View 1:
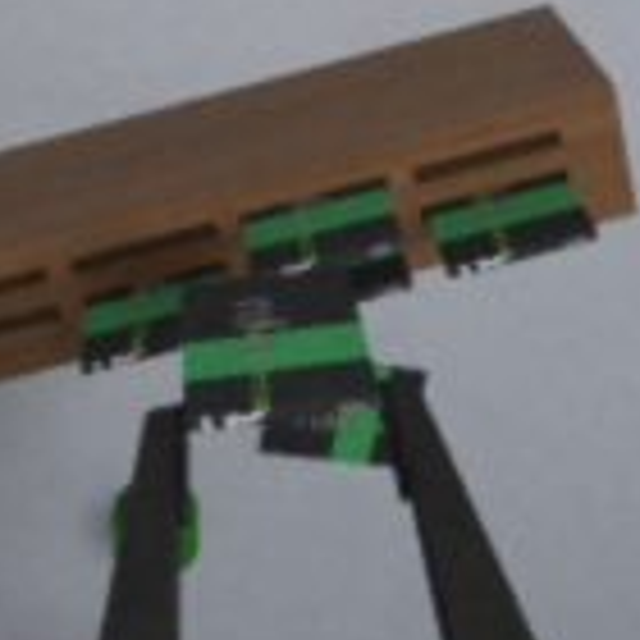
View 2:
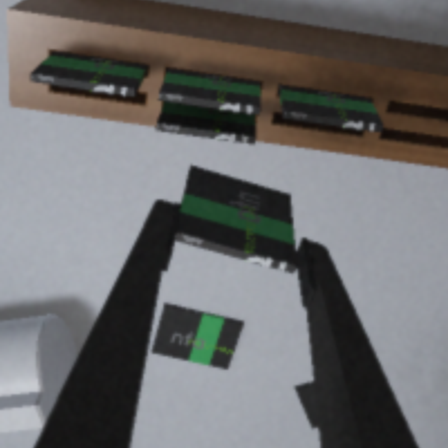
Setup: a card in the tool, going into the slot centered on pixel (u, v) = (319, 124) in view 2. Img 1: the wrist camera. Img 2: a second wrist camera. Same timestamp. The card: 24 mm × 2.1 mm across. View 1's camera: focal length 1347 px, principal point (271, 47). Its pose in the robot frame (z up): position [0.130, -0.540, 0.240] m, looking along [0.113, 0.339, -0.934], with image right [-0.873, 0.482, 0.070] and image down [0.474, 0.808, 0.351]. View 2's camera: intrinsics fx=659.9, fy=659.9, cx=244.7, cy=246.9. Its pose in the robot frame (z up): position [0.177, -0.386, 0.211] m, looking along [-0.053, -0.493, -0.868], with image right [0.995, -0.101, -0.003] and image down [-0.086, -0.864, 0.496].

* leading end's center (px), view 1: (263, 280)
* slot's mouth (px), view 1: (144, 249)
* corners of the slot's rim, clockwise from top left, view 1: (69, 261), (213, 222), (218, 238), (74, 276)
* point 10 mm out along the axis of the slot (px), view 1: (142, 280)
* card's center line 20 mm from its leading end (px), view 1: (275, 358)
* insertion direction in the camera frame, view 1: [-0.07, -0.35, 0.93]
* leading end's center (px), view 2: (239, 183)
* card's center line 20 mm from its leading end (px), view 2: (237, 223)
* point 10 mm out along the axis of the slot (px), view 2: (323, 137)
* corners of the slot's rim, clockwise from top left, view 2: (274, 112), (366, 125), (363, 136), (272, 123)
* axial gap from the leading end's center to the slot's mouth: 30.7 mm
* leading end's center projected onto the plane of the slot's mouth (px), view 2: (241, 136)
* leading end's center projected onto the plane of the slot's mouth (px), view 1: (251, 185)

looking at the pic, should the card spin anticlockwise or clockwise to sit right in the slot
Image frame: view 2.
anticlockwise

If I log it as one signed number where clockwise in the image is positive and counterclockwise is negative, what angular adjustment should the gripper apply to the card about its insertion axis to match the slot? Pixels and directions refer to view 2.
-9°

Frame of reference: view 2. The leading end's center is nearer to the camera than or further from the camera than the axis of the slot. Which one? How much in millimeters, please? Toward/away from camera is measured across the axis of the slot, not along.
0.3 mm further

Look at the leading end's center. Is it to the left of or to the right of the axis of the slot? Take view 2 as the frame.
left

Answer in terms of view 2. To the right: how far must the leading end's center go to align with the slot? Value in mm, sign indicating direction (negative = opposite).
21.2

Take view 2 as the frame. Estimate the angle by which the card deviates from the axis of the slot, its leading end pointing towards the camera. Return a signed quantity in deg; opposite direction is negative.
0

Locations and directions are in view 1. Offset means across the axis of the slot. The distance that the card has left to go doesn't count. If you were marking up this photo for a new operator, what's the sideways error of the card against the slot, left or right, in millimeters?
Right, 18.2 mm

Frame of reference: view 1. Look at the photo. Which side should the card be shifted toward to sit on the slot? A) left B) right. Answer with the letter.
A
